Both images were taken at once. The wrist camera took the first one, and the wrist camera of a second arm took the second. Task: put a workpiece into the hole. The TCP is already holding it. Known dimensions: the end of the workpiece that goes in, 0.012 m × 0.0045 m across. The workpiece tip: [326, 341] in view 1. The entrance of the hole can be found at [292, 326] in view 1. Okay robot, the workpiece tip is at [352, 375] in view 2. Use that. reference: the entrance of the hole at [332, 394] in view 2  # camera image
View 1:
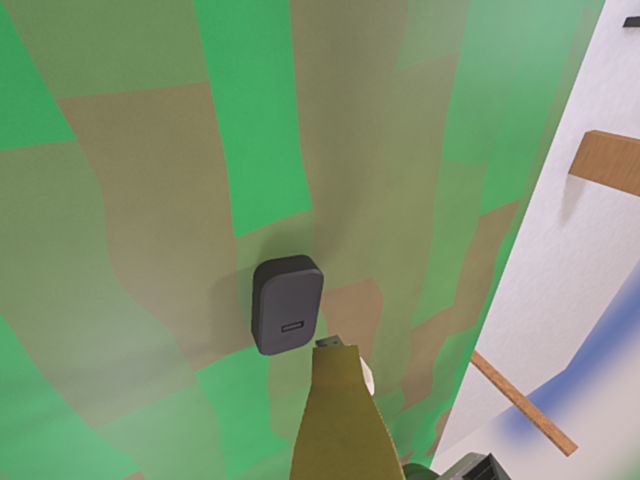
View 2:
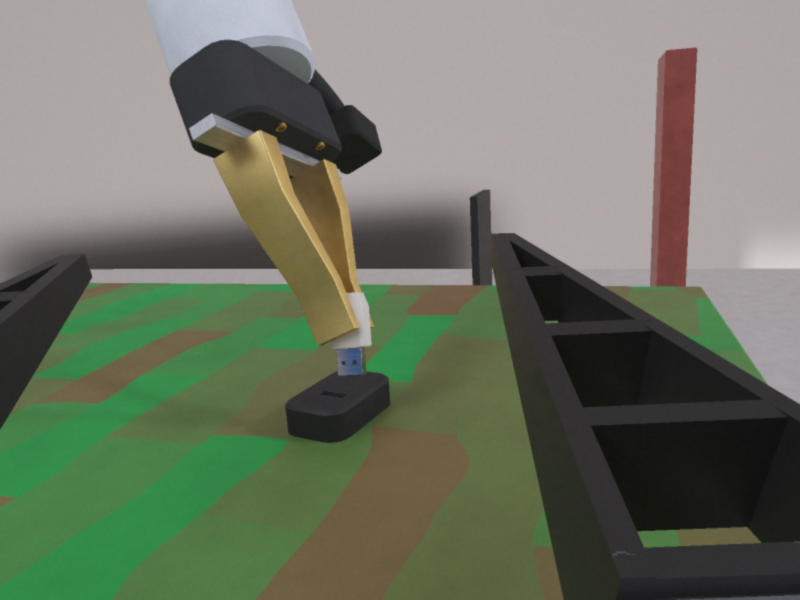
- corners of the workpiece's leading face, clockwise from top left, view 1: [314, 340], [337, 334], [337, 341], [315, 348]
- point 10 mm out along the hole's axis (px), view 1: [300, 341]
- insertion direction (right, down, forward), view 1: [-0.44, -0.49, 0.75]
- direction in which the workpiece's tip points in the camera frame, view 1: [-0.33, -0.27, 0.91]
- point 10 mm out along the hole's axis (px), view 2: [330, 374]
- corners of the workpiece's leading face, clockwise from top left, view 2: [337, 376], [342, 375], [366, 374], [362, 375]
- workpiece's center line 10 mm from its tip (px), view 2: [350, 352]
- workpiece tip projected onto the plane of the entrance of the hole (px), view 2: [354, 400]
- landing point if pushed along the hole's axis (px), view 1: [315, 324]
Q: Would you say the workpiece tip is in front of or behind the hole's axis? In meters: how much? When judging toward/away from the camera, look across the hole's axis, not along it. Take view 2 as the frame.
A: in front, 0.010 m
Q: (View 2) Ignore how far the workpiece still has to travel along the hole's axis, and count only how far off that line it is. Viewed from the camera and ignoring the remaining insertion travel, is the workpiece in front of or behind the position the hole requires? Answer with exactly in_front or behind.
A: in_front
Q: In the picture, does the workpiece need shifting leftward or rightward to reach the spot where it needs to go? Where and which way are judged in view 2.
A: It needs shifting leftward.
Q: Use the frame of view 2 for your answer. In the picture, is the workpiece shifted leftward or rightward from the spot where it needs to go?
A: It's shifted rightward.
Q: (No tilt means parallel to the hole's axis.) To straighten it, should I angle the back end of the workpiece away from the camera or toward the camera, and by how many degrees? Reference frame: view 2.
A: Toward the camera, 17 degrees
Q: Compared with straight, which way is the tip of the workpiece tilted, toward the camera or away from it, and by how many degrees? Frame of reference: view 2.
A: Toward the camera, 17°
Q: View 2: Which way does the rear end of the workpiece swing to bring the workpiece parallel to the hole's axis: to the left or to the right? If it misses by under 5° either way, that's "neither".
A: neither
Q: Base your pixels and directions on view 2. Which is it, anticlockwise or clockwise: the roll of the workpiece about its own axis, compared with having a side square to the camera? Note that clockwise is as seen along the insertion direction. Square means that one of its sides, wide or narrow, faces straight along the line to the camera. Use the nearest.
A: clockwise
